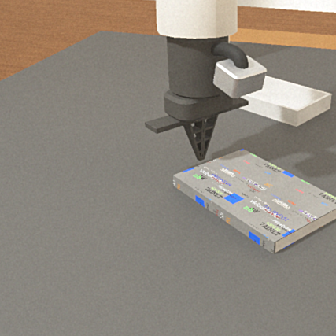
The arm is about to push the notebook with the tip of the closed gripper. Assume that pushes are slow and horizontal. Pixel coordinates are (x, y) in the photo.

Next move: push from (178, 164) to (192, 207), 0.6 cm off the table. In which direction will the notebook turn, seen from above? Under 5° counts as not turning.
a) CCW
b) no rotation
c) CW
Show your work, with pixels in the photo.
In the photo, it goes mostly down.
The center of mass is at (256, 193).
The push's line passes left of the center of mass.
Pushing down, left of the center of mass, turns it counterclockwise.
Answer: a
